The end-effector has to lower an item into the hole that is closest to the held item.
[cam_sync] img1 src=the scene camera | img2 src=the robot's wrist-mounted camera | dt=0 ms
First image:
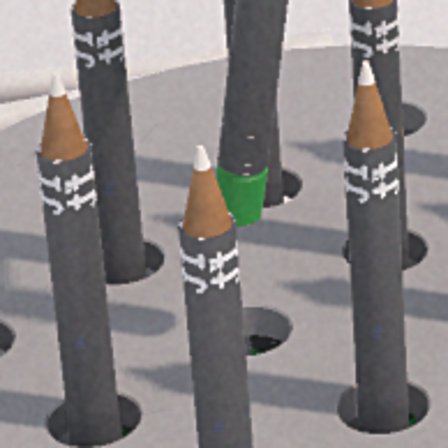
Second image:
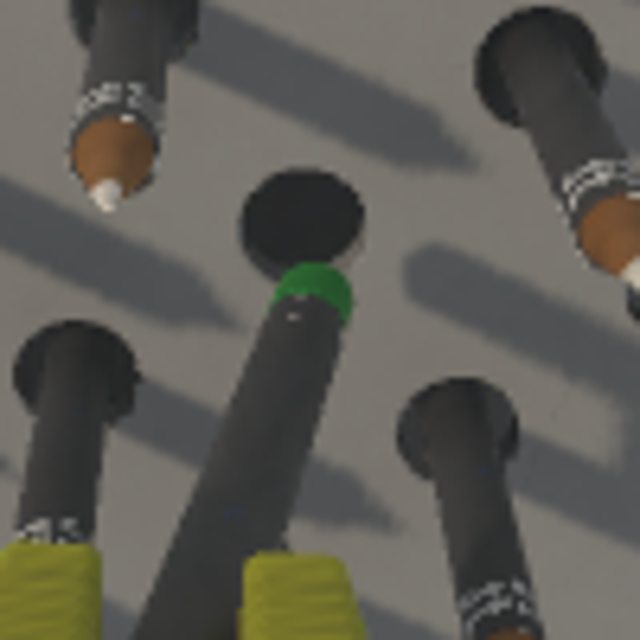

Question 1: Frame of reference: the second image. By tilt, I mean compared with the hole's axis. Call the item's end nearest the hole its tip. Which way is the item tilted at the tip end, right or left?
Right

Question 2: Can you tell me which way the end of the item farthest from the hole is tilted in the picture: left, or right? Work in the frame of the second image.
Left

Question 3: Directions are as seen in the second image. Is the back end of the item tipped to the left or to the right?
left

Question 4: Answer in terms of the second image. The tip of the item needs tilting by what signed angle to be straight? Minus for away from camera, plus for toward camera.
+5°

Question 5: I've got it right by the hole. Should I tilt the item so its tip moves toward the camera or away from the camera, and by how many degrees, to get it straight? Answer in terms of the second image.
Tip toward the camera, 5°

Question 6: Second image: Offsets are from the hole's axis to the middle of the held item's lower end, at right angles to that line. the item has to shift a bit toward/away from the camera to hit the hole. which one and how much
away, 1.5 mm

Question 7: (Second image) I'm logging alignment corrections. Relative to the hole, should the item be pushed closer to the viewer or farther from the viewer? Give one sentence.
It should be pushed farther from the viewer.

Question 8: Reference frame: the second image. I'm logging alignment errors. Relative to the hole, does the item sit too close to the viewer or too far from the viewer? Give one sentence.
It sits too close to the viewer.
